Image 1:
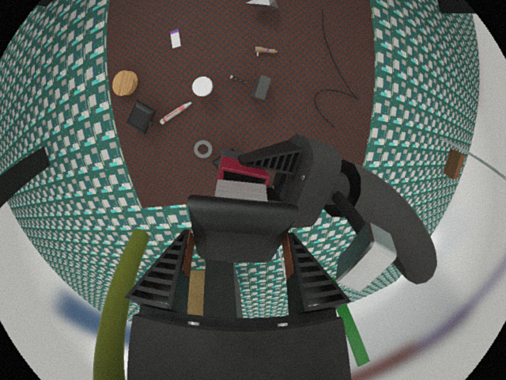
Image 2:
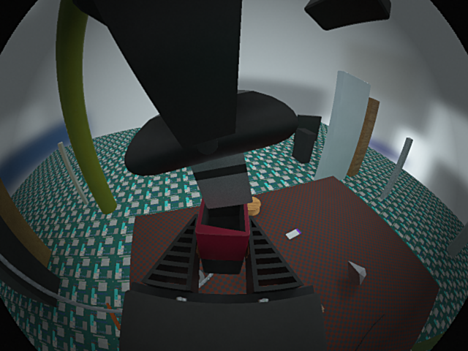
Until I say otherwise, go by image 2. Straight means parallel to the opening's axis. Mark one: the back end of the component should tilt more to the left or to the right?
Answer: right
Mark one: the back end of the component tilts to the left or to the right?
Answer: left
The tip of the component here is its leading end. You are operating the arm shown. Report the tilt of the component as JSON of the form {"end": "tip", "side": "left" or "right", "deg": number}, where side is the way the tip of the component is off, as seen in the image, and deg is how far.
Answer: {"end": "tip", "side": "right", "deg": 15}
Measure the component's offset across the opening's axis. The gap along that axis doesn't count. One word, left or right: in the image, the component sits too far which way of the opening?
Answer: right
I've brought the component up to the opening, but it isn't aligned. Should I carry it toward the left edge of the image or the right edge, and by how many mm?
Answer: The left edge, 1 mm
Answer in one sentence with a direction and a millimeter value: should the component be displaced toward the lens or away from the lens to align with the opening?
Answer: It should be displaced 3 mm toward the lens.
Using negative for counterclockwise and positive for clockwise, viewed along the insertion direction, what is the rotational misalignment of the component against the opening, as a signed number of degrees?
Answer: -7°
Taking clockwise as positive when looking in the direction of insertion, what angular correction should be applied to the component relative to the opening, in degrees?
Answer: 7°
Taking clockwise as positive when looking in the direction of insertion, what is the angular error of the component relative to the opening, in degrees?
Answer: -7°
